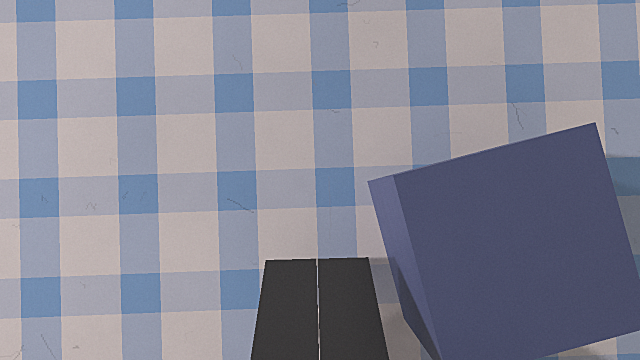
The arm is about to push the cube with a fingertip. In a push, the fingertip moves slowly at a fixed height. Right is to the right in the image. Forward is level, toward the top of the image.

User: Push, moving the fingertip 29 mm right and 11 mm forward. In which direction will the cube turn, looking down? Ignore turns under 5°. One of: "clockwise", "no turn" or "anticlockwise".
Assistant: no turn

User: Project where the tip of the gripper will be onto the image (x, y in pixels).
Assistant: (444, 247)

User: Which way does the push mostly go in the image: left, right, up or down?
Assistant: right

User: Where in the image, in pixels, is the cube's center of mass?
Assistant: (481, 239)
